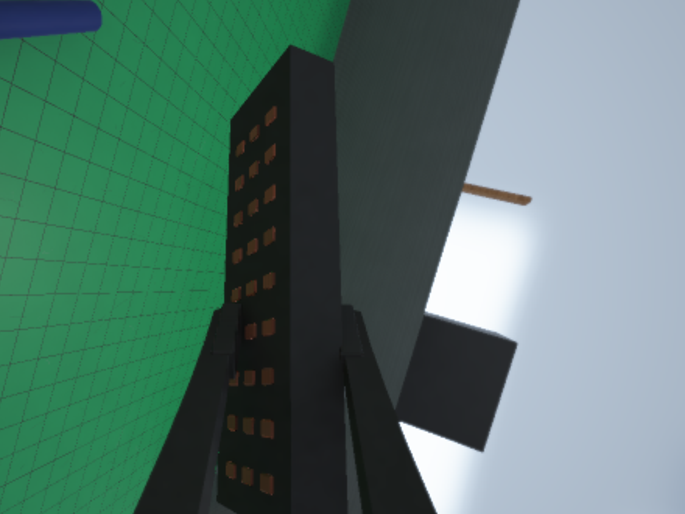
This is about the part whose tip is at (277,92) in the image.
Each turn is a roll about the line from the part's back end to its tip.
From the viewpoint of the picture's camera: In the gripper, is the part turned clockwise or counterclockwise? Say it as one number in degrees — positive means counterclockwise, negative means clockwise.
-30
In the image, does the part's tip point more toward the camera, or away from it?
away
